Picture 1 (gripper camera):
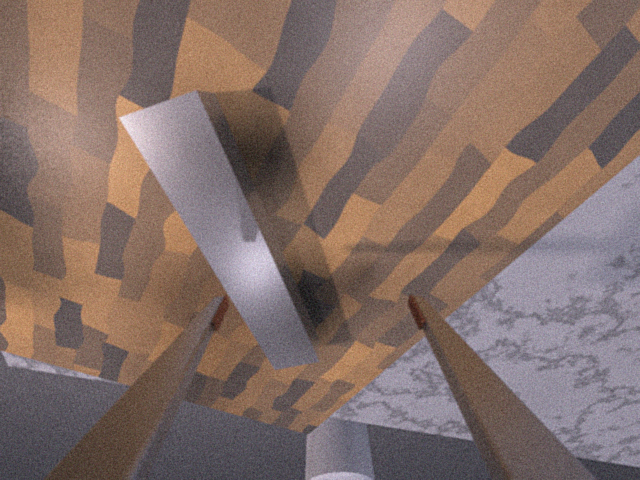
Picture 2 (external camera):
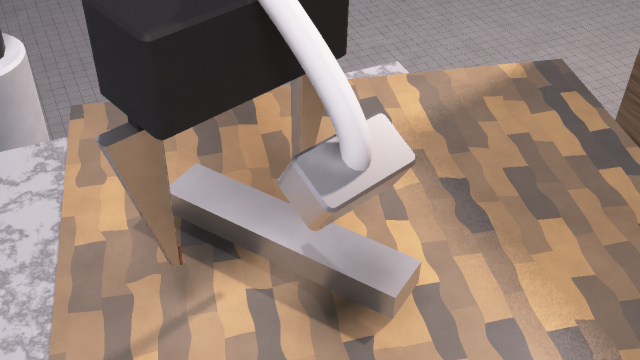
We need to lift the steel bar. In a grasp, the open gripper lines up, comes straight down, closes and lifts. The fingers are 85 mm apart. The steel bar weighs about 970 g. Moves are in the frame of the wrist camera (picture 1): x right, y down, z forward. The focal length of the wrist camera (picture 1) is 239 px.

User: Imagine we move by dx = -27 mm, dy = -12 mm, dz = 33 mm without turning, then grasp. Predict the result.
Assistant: It's held firmly, and lifts cleanly.

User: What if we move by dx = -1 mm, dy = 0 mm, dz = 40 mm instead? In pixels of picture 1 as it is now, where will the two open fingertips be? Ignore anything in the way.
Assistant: (250, 284) and (383, 283)
